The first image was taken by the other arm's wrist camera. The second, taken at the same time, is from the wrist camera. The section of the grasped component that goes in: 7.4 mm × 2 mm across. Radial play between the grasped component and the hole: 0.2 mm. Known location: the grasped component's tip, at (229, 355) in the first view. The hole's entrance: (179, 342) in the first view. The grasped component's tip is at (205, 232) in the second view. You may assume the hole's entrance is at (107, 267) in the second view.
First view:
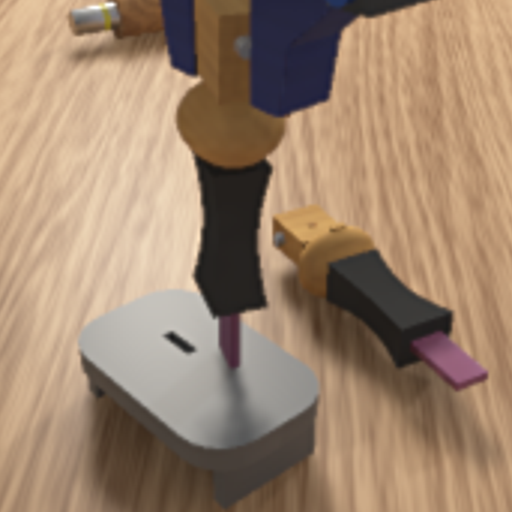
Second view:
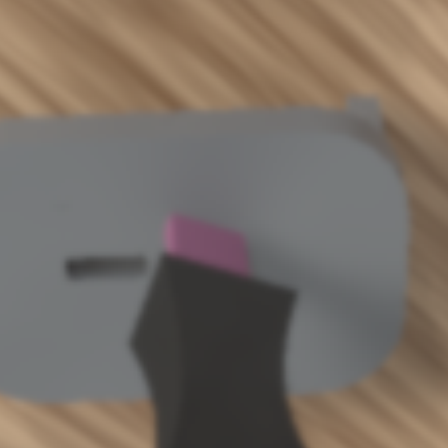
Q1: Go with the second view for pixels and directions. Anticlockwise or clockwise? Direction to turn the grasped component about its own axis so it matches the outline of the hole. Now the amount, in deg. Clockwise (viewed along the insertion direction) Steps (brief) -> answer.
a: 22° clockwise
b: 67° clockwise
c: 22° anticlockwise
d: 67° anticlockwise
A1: Across its tip, its midline runs from (167, 220) to (243, 243)
Matched to the hole, that would run from (165, 234) to (245, 229)
So it's rolled about 22° clockwise
Answer: c

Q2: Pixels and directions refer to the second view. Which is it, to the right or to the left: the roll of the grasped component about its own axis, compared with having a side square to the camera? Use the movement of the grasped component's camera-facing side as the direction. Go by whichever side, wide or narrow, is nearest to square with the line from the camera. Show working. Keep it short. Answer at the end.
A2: Across its tip, its midline runs from (167, 220) to (243, 243)
Square to the camera, that would run from (165, 235) to (245, 228)
So it's rolled about 23° to the right
Answer: Right

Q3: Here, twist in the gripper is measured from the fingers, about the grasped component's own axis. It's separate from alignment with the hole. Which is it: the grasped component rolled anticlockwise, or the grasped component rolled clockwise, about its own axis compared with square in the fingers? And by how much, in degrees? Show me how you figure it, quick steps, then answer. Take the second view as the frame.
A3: Across its tip, its midline runs from (167, 220) to (243, 243)
Square in the fingers, that would run from (165, 233) to (245, 230)
So it's rolled about 20° clockwise
Answer: 20° clockwise

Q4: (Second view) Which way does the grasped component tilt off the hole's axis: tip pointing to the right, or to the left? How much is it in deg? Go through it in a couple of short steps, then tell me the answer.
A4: Tip at (205, 232)
30 mm back along its center line: (222, 431)
If it were straight, that would be at (203, 428)
The difference has a component of 18.3 px to the right
At about 12.68 px/mm, that's 18.3 / 12.68 = 1.4 mm
Its rear end leans asin(1.4 / 30) = 3° that way, so its tip points to the left
Answer: 3° left

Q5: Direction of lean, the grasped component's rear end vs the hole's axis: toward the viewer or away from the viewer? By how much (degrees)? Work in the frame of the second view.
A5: 0°

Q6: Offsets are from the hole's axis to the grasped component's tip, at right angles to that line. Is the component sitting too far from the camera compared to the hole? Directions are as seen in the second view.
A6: No

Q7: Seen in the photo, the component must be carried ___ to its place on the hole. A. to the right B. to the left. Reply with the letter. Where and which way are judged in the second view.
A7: B

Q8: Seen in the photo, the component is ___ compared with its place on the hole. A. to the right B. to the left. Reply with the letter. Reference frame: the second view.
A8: A
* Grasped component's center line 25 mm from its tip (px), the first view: (229, 236)
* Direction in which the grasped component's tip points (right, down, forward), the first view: [-0.02, 0.79, 0.62]
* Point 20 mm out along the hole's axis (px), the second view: (95, 392)
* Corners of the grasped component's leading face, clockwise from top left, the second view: (170, 211), (247, 234), (239, 252), (163, 230)
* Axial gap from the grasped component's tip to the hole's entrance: 0.6 mm
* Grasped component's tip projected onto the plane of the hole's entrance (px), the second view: (205, 228)
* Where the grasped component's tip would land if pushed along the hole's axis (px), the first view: (229, 358)

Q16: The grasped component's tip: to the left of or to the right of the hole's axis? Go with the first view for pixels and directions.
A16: Right

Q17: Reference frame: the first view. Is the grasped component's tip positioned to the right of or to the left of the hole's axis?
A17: Right
